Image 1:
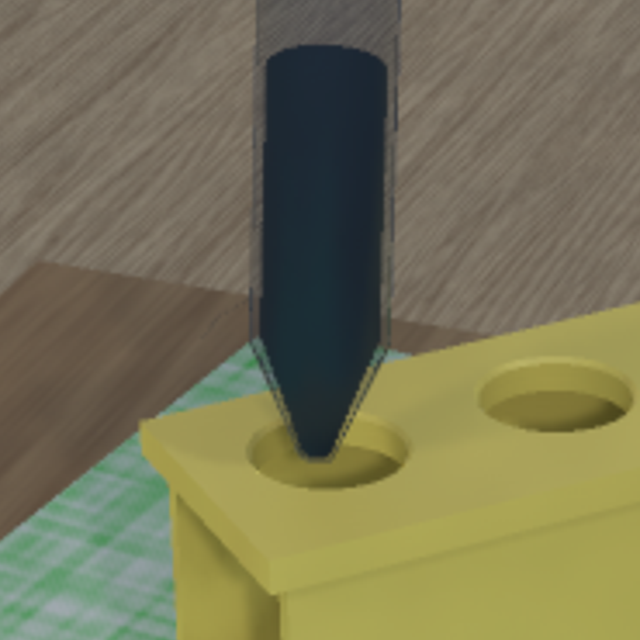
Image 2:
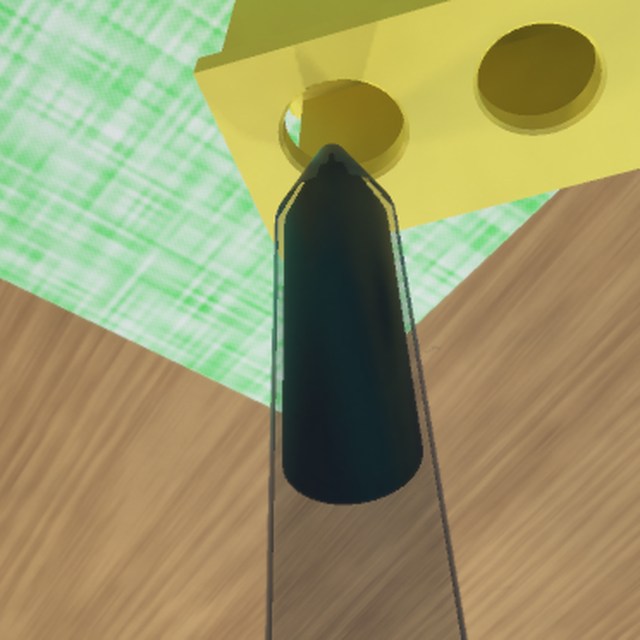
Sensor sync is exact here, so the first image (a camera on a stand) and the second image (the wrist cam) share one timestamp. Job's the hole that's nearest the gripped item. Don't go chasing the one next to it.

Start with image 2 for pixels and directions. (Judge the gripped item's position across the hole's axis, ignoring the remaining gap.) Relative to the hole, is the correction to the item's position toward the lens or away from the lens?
Toward the lens
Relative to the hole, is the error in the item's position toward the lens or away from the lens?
Away from the lens
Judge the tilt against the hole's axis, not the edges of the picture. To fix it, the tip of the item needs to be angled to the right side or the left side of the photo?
It needs to be angled to the right side.
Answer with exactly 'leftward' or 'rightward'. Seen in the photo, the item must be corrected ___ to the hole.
rightward
